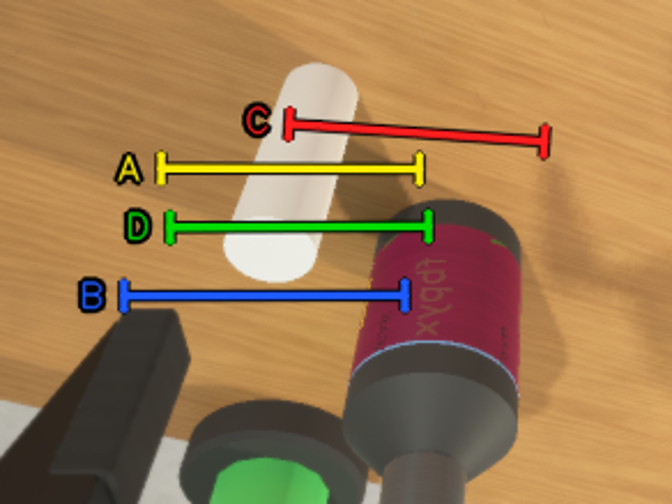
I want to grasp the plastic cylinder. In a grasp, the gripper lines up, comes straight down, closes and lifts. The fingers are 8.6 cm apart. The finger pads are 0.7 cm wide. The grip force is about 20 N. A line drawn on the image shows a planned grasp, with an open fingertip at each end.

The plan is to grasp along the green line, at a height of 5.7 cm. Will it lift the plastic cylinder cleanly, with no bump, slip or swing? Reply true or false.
false
